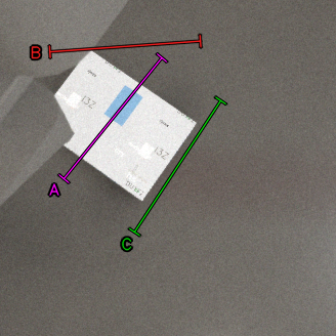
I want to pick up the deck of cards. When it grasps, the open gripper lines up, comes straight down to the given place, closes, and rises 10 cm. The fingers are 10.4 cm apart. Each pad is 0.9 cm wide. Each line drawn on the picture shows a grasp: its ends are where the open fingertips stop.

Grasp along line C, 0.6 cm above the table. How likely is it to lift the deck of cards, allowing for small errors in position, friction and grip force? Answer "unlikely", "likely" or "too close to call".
unlikely
